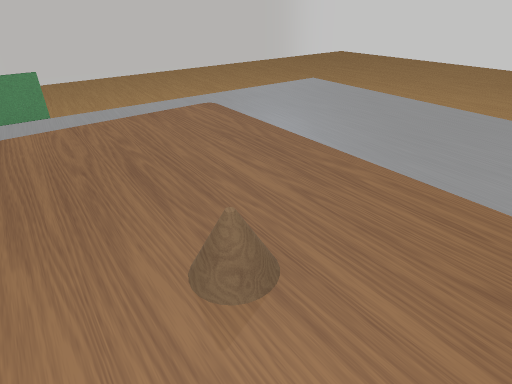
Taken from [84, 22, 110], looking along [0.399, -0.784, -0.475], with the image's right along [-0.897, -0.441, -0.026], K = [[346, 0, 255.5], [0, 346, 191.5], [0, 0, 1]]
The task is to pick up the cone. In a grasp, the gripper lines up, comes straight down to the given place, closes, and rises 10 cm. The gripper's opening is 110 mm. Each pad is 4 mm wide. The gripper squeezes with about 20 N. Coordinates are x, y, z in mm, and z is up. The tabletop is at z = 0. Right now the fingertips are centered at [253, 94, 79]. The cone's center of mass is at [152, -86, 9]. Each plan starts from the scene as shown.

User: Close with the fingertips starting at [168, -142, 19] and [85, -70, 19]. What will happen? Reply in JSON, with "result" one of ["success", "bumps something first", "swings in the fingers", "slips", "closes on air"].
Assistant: {"result": "closes on air"}

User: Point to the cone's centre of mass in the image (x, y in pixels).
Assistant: [233, 254]

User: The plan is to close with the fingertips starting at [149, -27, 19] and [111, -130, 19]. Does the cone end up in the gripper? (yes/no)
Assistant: no
